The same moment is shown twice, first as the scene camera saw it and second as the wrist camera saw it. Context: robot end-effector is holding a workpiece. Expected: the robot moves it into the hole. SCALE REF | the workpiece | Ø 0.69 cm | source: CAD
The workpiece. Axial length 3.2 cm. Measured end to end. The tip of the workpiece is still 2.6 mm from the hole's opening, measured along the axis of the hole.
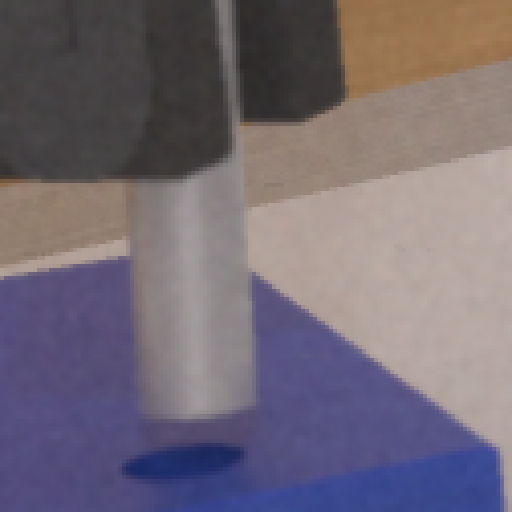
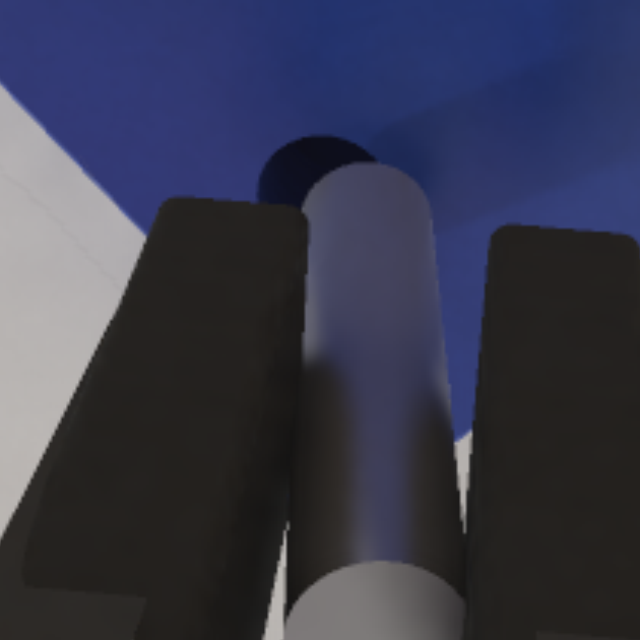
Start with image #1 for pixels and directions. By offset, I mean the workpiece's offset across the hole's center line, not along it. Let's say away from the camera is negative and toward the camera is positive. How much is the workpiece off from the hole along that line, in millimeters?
-2.2 mm
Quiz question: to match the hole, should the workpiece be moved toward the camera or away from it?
Toward it
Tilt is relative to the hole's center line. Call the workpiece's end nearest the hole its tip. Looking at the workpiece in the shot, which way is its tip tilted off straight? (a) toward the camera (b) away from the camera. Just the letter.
a
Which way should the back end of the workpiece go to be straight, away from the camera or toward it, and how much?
Toward the camera, 5 degrees.
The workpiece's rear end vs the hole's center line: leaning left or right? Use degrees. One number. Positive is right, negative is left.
3
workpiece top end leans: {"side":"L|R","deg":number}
{"side":"R","deg":3}
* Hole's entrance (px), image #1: [183, 461]
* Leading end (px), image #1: [198, 406]
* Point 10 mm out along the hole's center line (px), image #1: [164, 298]
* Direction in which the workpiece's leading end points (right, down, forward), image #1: [0.05, 1.00, 0.08]
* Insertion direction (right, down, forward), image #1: [0.07, 0.98, 0.17]
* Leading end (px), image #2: [366, 222]
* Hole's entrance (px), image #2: [323, 196]
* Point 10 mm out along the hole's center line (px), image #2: [302, 289]
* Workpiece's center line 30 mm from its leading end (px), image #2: [377, 599]
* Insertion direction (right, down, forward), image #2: [0.04, -0.32, 0.95]
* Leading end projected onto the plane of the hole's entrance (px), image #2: [370, 199]
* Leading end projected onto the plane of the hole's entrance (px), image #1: [203, 448]
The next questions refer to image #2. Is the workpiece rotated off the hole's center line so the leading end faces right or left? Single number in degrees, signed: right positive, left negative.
-6
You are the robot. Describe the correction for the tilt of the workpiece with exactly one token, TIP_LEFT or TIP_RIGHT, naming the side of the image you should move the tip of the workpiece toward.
TIP_RIGHT
